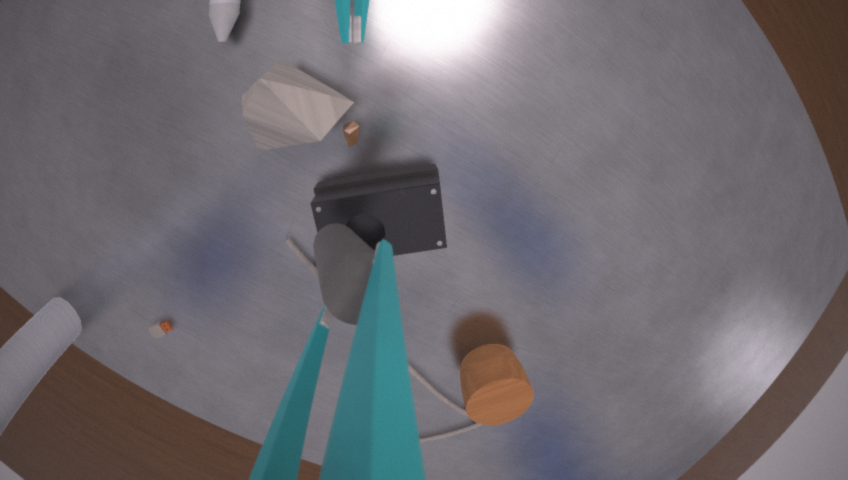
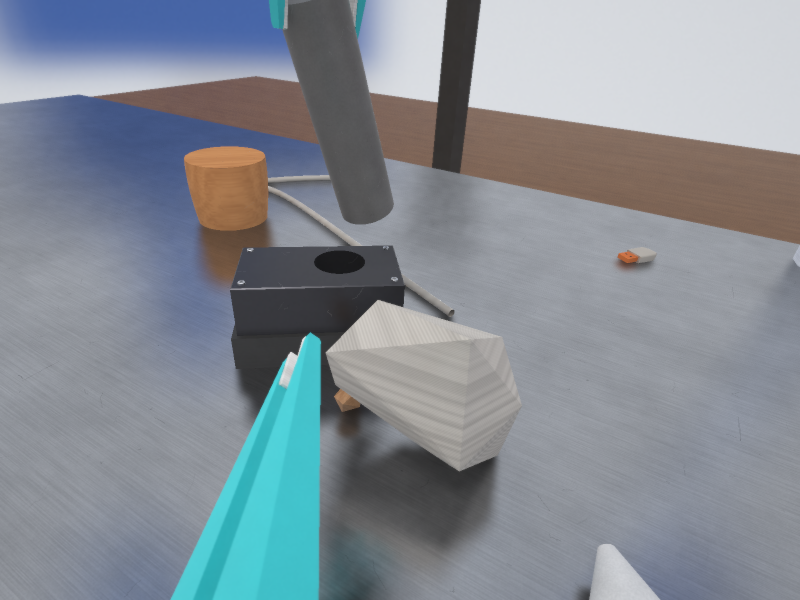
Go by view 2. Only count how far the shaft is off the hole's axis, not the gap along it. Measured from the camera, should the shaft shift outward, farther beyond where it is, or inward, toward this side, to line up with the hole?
Outward
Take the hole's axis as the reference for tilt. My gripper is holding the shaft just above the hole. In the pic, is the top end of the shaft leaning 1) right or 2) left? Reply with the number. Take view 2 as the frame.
2
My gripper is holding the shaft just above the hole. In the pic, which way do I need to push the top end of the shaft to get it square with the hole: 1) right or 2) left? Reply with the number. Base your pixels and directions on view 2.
1
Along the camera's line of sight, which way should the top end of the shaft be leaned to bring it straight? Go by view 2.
Away from the camera
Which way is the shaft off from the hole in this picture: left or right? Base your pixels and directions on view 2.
right
